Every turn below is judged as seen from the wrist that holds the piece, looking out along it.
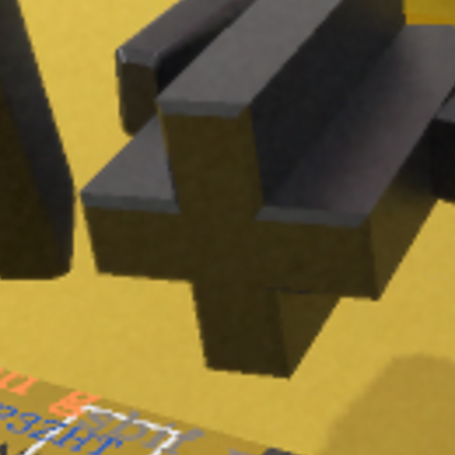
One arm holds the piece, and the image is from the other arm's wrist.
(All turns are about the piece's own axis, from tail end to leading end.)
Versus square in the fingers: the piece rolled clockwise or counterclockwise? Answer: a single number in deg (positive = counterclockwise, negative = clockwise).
-4

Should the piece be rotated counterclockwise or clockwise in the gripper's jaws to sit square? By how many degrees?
4° counterclockwise
